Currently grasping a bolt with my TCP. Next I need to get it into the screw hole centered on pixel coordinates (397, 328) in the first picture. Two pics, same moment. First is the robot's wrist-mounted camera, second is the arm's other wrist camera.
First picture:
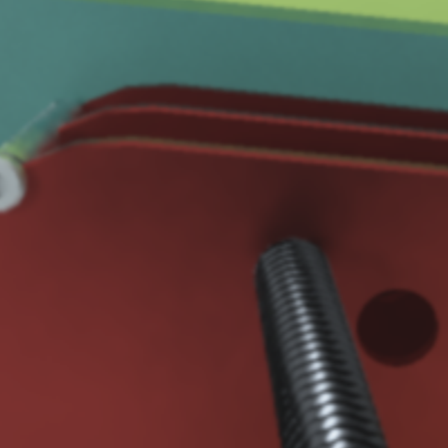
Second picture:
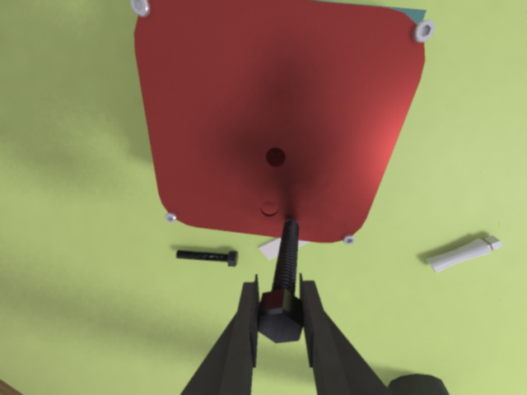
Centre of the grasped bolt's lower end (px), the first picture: [291, 271]
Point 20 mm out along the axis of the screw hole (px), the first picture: [420, 418]
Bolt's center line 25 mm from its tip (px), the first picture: [323, 403]
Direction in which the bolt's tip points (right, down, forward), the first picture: [-0.11, -0.27, 0.96]
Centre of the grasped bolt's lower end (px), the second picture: [291, 225]
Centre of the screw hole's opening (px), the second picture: [269, 209]
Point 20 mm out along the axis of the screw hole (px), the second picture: [266, 233]
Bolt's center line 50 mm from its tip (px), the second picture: [280, 312]
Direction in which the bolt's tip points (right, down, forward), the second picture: [0.18, -0.38, 0.90]
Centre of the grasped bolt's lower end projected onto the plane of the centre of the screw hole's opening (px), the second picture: [291, 222]
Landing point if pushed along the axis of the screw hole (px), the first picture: [291, 262]

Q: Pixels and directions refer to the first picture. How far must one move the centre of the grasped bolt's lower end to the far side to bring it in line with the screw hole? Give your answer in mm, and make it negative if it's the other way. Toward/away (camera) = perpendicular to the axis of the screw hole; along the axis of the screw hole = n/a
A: 9.0

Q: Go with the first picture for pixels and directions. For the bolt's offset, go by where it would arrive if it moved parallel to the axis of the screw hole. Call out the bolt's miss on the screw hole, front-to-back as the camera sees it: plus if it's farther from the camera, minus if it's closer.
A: -9.0 mm

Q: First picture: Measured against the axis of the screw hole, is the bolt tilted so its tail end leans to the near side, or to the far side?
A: Far side

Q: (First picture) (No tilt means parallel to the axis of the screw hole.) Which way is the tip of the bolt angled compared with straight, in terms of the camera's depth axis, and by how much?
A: Toward the camera, 6°

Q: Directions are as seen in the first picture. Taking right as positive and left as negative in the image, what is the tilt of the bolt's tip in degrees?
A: -5°

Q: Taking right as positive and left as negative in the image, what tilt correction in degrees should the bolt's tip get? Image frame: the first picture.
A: 5°

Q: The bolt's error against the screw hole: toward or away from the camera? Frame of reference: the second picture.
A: Away
